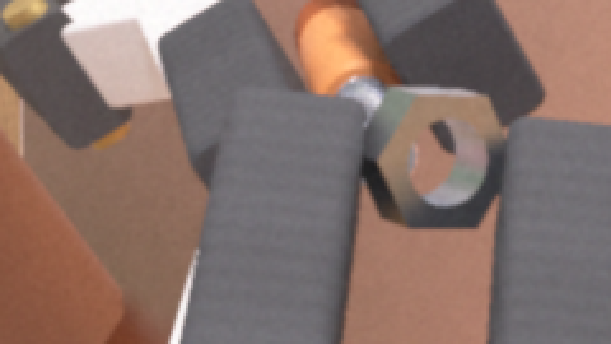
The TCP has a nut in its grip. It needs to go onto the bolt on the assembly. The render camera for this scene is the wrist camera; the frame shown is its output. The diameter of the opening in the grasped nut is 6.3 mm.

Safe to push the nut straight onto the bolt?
Not yet. Tilt the nut's back end 20° to the left and 3° toward the bottom of the picture, pivoting on its leading end. Move the nut 2 mm to the left and 3 mm toward the bottom of the picture. Then slide it straight on.

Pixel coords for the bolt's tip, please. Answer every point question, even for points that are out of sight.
(381, 156)

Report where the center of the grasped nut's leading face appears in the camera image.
(417, 153)

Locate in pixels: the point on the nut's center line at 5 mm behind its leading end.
(447, 162)

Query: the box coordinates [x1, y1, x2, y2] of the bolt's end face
[345, 121, 417, 192]

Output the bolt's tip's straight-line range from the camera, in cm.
18.2 cm

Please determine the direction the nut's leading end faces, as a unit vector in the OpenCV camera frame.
[-0.46, -0.23, 0.86]

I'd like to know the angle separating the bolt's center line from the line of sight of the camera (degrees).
12°

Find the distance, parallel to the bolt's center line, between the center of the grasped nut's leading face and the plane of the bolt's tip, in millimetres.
Unclear from nearly end-on: about 7 to 26 mm. A side view would help.

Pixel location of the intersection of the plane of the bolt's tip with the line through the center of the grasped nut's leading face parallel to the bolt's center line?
(402, 119)
